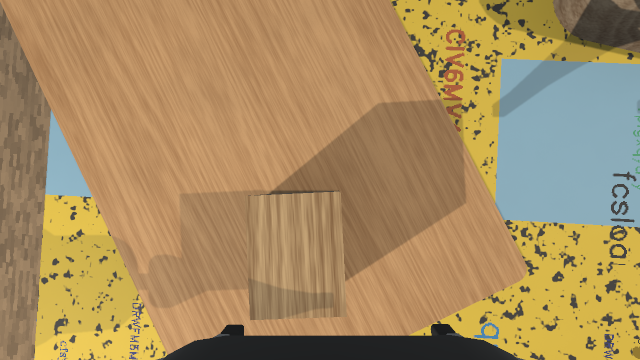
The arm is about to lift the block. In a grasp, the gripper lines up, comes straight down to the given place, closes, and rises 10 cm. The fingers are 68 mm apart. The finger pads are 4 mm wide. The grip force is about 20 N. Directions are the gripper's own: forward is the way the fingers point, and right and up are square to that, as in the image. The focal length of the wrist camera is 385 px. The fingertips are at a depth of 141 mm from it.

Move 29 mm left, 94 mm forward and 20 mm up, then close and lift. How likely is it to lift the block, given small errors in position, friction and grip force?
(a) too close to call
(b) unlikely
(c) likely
a

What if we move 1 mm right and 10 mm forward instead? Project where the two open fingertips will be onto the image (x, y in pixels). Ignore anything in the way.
[253, 323] and [427, 323]
